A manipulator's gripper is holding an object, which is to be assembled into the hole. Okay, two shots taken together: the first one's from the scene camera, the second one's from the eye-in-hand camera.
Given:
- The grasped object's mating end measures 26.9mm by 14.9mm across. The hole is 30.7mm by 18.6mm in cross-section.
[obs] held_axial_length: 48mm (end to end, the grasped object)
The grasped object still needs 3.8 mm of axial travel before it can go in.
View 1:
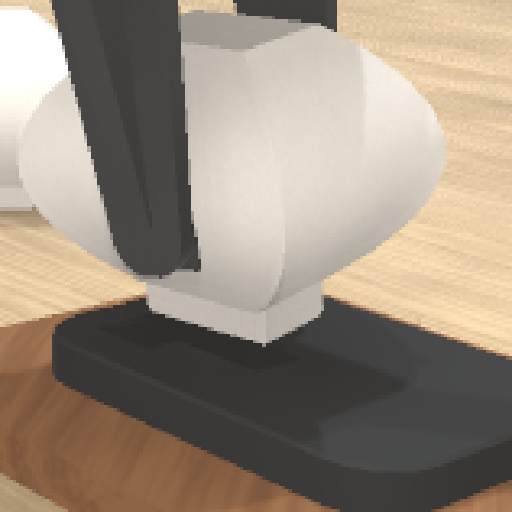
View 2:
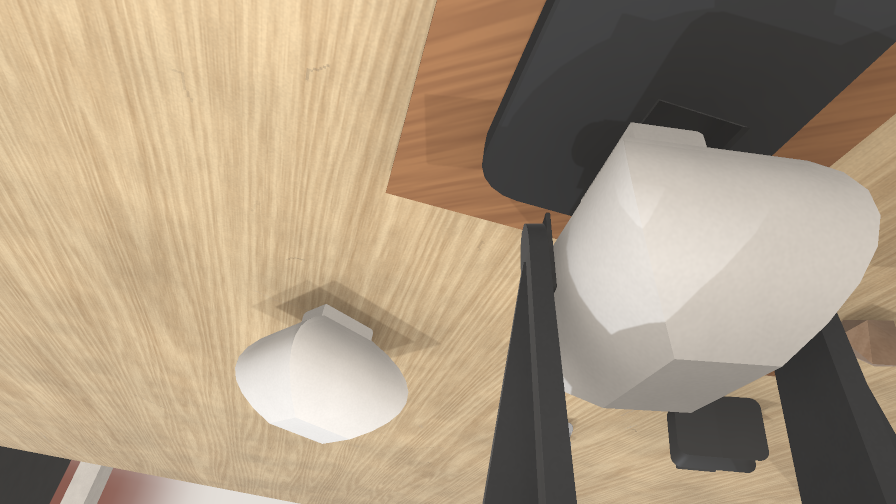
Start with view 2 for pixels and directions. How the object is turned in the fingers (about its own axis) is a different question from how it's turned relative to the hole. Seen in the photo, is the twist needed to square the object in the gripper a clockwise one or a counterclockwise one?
It's a counterclockwise twist.
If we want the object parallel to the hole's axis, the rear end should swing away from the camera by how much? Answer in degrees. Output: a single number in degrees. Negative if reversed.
-6
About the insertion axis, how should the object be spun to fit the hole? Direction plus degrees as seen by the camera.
CW 4°
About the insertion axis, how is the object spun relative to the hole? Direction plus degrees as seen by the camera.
CCW 4°
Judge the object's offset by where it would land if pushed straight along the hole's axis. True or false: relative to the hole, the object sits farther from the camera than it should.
False
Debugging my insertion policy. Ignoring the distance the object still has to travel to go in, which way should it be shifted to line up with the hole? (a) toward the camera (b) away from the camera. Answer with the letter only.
b
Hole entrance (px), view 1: [201, 341]
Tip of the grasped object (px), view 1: [234, 313]
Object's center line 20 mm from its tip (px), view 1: [228, 202]
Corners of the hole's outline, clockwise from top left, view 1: [101, 327], [180, 308], [304, 355], [225, 378]
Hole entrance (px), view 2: [659, 166]
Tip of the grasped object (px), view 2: [634, 168]
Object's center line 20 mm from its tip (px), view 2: [652, 247]
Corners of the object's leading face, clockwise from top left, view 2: [630, 122], [697, 131], [637, 206], [581, 200]
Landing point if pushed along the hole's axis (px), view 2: [633, 155]
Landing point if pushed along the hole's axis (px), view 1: [233, 334]
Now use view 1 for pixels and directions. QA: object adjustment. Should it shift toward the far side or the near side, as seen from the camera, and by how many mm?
Near side, 4.2 mm
